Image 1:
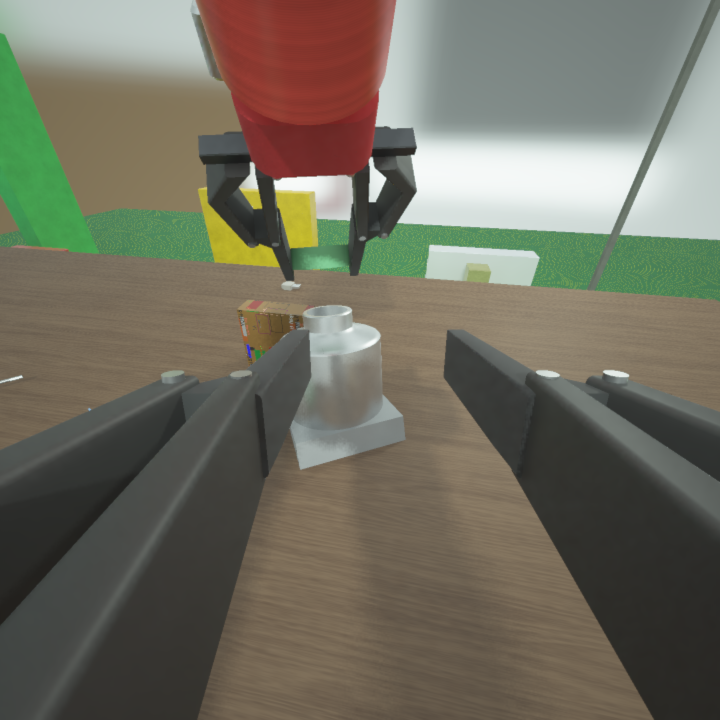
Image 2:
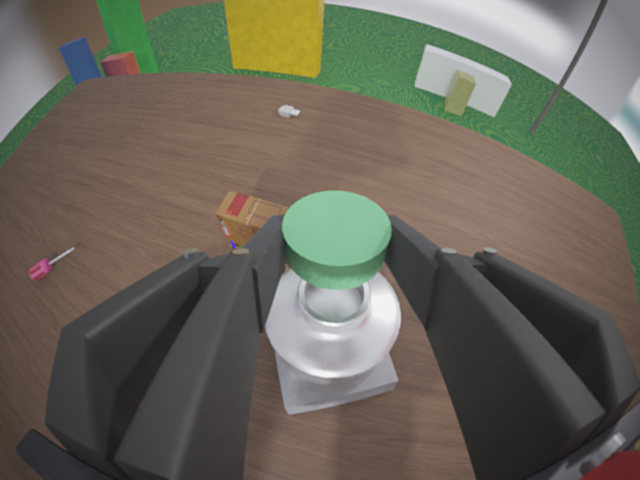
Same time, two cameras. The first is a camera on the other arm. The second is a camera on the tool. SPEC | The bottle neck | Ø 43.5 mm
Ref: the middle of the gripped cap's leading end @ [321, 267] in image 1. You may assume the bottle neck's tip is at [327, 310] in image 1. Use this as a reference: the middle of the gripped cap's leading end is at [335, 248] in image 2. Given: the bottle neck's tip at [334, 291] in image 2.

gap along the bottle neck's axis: 36.9 mm
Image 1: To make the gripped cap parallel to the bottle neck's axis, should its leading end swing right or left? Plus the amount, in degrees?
0°
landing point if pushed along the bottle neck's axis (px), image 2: [332, 288]
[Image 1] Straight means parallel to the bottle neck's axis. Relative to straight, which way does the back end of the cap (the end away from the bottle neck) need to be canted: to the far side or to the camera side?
Camera side
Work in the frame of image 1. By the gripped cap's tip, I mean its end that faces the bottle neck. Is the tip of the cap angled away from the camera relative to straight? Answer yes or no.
no
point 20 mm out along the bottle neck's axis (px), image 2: [336, 272]
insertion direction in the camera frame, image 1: [0.06, 0.92, 0.38]
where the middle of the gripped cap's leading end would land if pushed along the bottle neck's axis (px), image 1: [325, 310]
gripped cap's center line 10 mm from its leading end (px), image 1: [320, 254]
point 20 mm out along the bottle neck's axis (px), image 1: [324, 287]
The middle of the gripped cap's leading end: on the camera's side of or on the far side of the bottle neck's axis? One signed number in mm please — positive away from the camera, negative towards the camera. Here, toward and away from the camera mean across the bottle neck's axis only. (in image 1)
2.2
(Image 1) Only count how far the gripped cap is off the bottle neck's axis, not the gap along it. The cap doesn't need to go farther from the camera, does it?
No, it doesn't.
